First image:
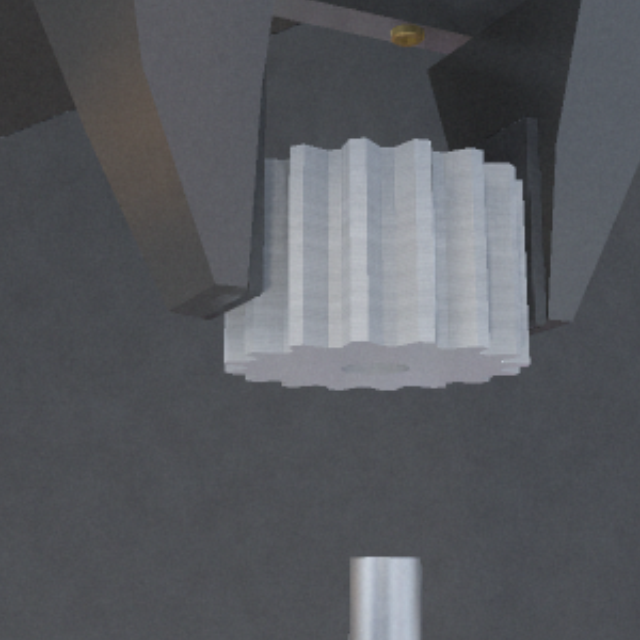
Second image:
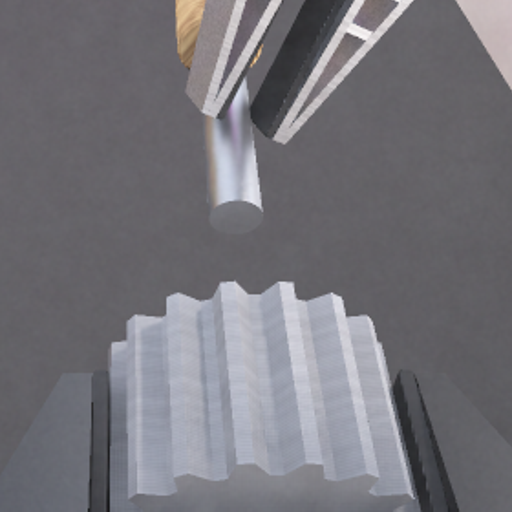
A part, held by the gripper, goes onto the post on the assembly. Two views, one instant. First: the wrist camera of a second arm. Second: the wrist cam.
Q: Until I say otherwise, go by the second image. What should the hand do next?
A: Move the part 0.9 mm to the right and 2.8 mm nearer to the camera. Then guide it straight on.
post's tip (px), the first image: (385, 557)
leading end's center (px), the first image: (375, 368)
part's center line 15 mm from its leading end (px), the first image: (374, 246)
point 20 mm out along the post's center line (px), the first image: (384, 381)
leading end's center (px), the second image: (243, 361)
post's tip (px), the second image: (236, 217)
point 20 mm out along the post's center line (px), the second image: (247, 336)
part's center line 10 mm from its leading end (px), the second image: (250, 432)
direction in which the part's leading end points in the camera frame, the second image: [0.00, -0.67, 0.74]
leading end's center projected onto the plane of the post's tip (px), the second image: (231, 229)
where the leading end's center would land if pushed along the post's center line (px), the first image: (376, 558)
